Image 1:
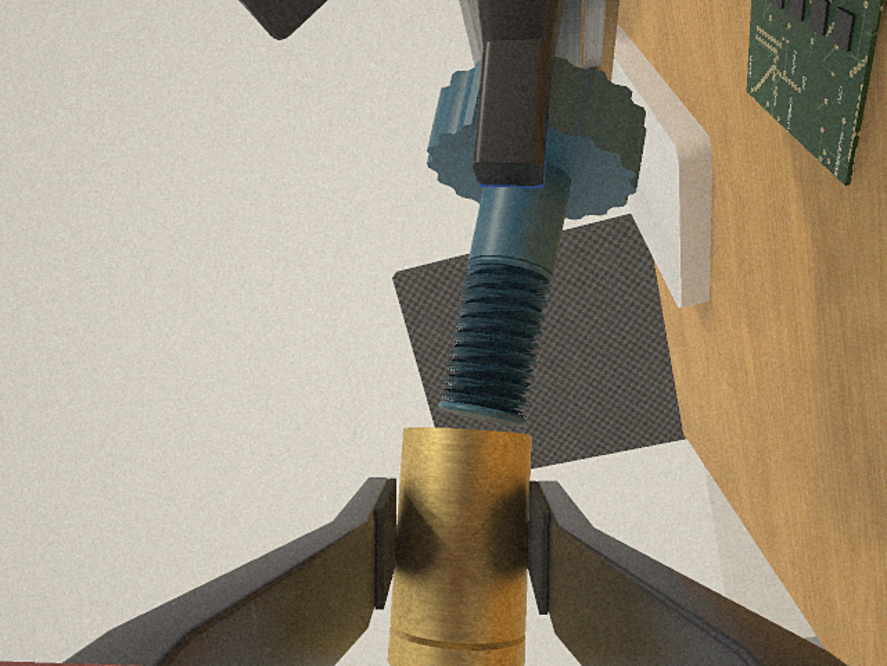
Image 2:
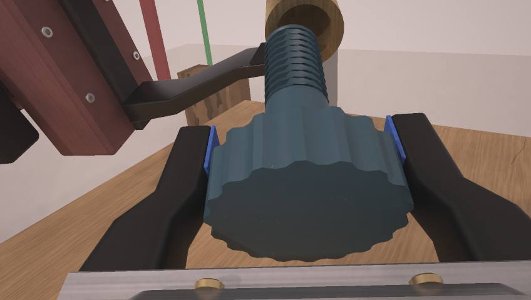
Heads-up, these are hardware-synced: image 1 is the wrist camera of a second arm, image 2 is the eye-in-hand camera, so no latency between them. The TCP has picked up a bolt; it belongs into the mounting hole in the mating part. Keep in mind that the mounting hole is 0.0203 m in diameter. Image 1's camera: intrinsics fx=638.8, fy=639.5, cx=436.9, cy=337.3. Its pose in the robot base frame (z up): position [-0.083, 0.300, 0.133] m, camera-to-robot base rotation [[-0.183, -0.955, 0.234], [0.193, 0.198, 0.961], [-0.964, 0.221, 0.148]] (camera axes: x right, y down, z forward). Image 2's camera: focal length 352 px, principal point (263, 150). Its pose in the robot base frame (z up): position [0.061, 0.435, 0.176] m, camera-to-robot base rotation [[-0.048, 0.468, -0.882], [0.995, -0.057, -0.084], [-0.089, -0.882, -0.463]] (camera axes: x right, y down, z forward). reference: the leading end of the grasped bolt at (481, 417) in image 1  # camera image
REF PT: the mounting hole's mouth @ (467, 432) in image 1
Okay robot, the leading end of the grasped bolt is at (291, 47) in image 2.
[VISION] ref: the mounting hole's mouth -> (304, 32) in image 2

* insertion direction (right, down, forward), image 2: [0.02, -0.67, 0.74]
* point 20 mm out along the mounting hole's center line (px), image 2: (308, 59)
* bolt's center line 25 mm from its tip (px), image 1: (503, 305)

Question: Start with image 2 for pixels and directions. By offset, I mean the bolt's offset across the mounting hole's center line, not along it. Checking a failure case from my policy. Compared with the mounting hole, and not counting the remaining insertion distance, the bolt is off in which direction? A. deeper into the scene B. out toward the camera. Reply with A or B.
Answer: A

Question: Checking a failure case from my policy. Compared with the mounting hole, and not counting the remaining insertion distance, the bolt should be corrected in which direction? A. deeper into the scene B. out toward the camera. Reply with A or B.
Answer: B
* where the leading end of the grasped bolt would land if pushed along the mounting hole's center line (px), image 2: (291, 43)
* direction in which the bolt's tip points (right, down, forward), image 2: [0.00, -0.77, 0.64]
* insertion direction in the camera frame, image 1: [-0.06, 0.98, -0.19]

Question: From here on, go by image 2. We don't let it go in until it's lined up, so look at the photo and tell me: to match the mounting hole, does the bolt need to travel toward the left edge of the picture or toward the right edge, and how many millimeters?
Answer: Toward the right edge, 5.1 mm

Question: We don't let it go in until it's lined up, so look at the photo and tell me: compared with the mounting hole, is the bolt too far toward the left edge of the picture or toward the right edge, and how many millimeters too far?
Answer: Toward the left edge, 5.1 mm
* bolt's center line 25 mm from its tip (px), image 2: (295, 93)
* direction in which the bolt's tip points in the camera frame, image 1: [-0.20, 0.96, -0.17]

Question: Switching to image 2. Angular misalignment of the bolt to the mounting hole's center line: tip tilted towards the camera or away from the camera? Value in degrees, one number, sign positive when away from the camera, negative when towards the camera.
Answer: -9
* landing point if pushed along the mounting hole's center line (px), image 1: (481, 432)
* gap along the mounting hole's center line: 3.1 mm
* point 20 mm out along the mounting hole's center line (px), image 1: (471, 343)

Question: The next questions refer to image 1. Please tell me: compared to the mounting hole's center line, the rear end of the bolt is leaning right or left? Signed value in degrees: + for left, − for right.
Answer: -9

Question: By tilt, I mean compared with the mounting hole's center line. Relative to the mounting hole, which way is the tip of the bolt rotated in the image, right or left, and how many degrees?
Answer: Left, 9 degrees

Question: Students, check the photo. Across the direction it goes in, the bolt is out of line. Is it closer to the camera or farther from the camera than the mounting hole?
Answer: Closer

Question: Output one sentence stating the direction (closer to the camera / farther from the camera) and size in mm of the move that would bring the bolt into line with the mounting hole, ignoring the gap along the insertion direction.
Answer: Move it 5.4 mm farther from the camera.
